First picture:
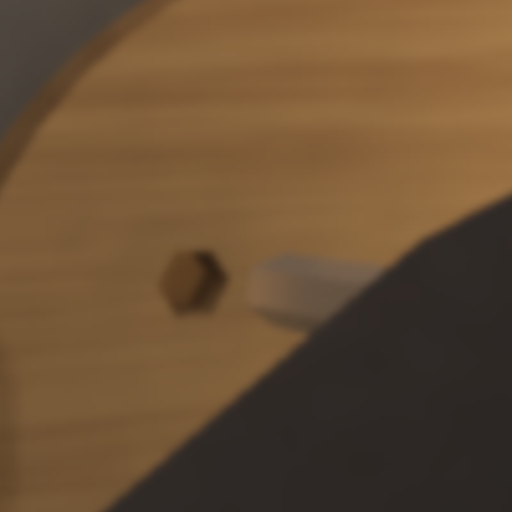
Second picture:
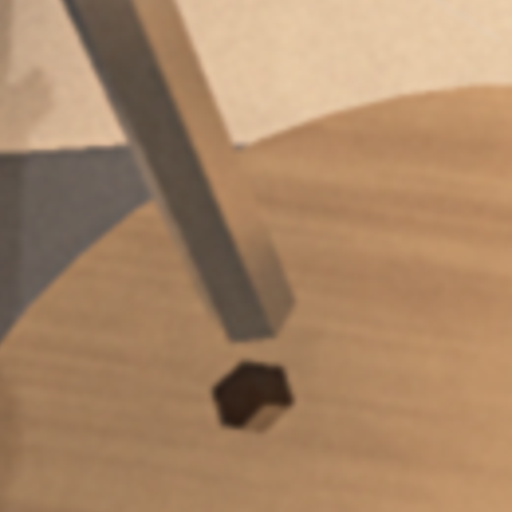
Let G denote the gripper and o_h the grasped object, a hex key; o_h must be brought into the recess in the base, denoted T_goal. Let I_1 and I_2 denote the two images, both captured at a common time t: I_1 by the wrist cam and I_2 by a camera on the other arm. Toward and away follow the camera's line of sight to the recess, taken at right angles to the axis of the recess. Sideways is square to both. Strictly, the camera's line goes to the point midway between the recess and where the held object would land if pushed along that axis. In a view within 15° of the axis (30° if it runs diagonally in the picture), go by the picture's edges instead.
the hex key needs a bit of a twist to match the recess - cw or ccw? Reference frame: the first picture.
cw
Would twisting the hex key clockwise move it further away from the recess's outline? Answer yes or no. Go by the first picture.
No
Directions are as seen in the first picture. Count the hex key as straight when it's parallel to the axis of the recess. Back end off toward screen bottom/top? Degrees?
Toward screen top, 3°
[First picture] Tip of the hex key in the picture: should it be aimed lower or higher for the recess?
higher
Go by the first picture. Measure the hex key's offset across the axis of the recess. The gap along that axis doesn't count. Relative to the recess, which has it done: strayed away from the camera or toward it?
away
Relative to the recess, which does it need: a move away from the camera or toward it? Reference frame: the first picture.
toward
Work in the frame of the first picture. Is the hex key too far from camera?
Yes
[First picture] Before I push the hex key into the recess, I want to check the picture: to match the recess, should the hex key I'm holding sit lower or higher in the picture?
lower
